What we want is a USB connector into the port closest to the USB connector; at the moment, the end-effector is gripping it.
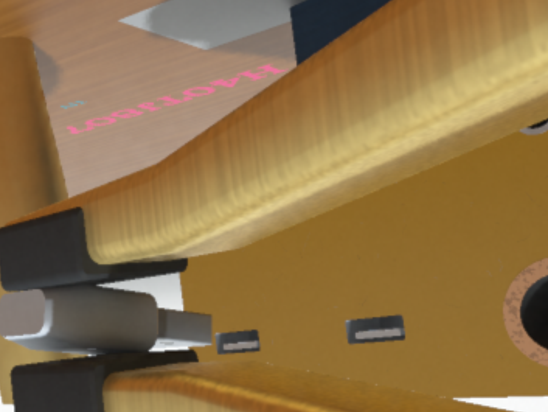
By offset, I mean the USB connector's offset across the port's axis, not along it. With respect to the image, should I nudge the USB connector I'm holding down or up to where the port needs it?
down
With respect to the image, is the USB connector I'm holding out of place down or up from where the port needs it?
up
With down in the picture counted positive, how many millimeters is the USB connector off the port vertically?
-4.0 mm
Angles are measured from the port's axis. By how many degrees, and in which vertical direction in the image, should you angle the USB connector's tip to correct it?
10° up
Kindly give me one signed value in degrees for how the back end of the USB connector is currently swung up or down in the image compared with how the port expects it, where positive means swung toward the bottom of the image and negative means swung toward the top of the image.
-10°
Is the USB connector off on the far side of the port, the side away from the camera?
No
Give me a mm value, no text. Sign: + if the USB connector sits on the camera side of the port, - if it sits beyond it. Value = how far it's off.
11.3
